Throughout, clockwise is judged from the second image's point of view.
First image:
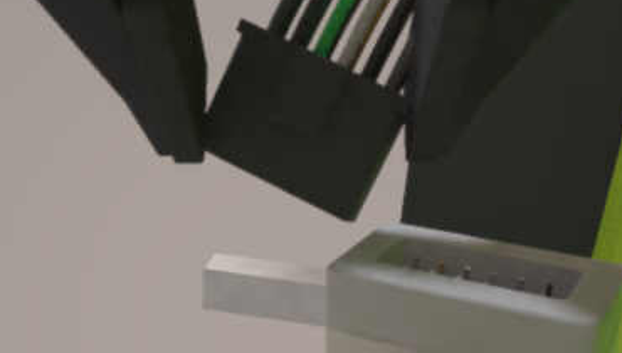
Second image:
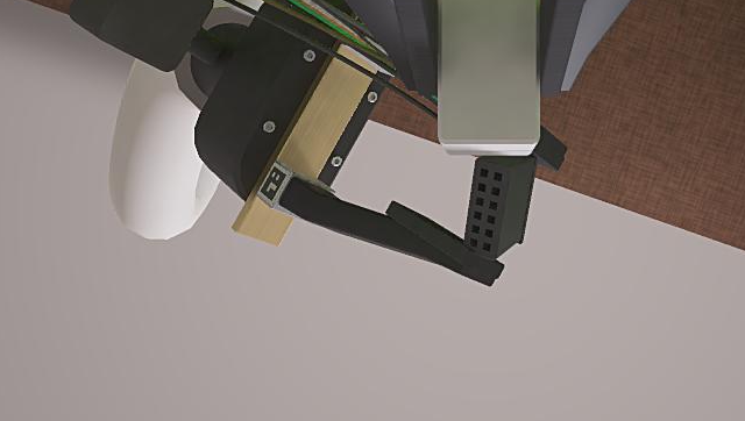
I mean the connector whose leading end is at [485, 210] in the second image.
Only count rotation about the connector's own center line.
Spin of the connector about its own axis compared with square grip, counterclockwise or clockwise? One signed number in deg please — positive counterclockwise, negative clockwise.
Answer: 12
